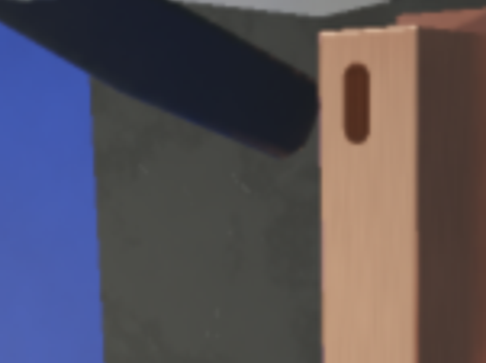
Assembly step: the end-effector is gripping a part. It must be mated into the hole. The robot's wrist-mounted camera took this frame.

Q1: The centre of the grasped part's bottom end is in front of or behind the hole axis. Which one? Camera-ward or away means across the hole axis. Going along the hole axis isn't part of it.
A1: in front
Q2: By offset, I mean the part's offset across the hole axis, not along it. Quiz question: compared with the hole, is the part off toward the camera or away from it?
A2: Toward it
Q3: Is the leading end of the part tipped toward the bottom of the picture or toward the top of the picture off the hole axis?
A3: down
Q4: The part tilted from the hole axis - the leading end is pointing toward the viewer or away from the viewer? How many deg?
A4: toward, 2°
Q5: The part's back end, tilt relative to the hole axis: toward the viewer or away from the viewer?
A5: away
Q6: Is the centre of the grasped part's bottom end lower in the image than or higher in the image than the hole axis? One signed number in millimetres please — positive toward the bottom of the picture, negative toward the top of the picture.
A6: 3.5
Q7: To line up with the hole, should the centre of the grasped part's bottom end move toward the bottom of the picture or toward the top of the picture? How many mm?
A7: up, 3.5 mm
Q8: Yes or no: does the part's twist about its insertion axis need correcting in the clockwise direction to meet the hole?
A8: No
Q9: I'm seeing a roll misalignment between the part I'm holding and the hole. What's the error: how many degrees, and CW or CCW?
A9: 17° CW
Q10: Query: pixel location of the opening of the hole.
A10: (356, 103)
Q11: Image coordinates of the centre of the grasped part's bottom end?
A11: (307, 124)
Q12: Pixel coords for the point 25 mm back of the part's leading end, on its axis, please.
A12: (217, 80)
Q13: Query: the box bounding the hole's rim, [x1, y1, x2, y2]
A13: [343, 62, 370, 144]
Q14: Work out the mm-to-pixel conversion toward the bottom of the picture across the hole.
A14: 5.0
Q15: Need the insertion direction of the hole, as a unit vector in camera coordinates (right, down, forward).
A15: [0.58, -0.12, 0.81]
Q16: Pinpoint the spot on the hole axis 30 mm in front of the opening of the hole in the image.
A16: (272, 104)
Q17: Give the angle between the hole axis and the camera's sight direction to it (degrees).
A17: 29°
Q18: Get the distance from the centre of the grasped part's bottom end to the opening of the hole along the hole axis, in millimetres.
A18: 31.0 mm
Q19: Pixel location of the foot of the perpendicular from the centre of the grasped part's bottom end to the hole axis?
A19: (269, 104)
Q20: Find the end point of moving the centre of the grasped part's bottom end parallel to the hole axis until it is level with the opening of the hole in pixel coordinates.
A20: (391, 120)
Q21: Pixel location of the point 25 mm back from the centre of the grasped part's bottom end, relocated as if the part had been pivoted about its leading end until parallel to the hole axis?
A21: (219, 128)
